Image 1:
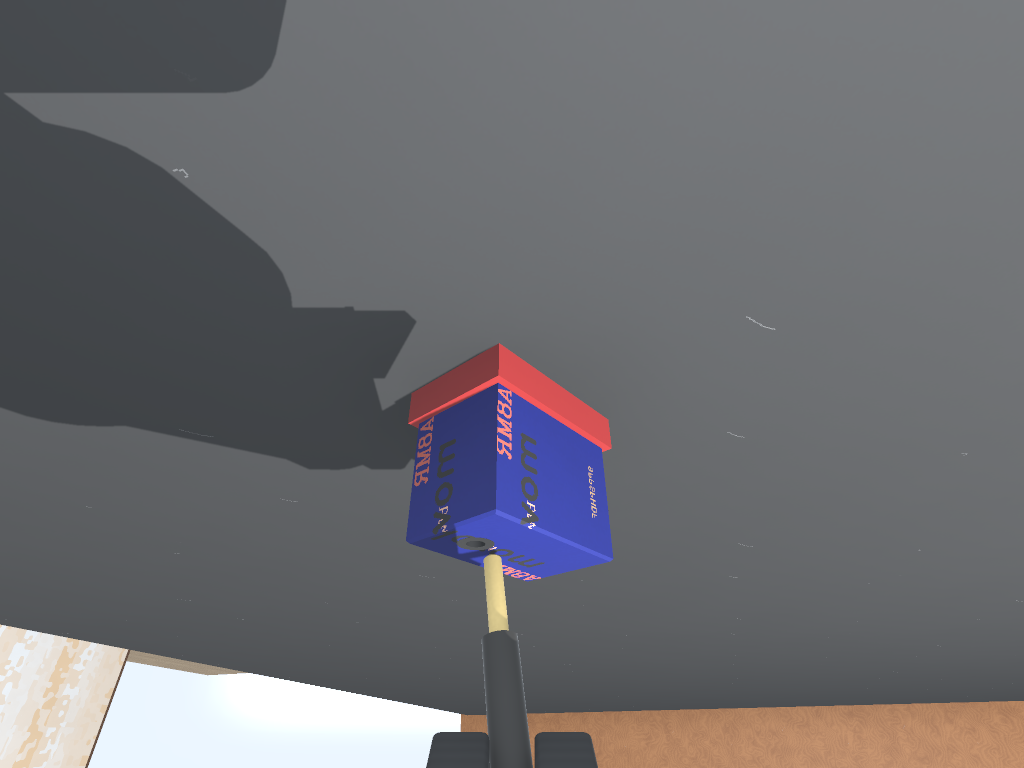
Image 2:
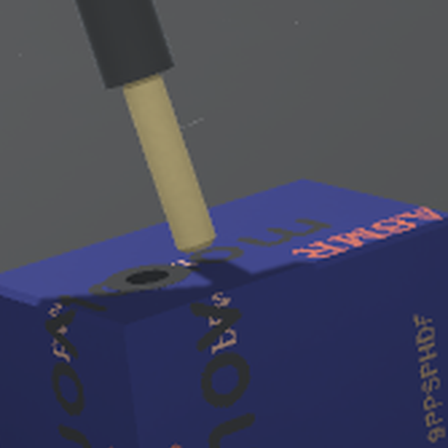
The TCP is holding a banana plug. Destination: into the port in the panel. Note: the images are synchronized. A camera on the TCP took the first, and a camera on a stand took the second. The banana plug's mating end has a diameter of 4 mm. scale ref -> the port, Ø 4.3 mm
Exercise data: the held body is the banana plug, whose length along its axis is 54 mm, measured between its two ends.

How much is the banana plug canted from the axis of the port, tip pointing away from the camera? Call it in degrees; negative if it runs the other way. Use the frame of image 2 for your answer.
-8
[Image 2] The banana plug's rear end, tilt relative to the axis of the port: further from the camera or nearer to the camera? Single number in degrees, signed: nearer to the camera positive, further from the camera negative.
-8
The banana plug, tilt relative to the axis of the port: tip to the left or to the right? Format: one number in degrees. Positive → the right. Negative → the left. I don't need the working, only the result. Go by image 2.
11
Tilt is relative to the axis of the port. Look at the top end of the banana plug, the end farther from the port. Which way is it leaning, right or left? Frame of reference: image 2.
Left
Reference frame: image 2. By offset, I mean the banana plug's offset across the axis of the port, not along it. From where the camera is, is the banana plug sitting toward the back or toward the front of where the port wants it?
back
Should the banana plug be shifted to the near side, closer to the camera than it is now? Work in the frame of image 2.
Yes
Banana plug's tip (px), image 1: (492, 557)
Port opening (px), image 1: (475, 543)
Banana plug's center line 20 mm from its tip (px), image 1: (500, 648)
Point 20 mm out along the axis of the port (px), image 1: (471, 643)
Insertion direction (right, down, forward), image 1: [0.00, -0.82, 0.57]
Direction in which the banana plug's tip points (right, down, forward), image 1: [-0.11, -0.67, 0.74]
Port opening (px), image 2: (147, 277)
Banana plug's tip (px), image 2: (198, 248)
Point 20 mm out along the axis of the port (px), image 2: (121, 80)
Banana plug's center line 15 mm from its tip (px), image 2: (149, 105)
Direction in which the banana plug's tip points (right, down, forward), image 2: [0.30, 0.95, 0.11]
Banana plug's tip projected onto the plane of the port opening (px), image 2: (200, 262)
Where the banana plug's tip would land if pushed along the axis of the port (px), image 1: (492, 550)
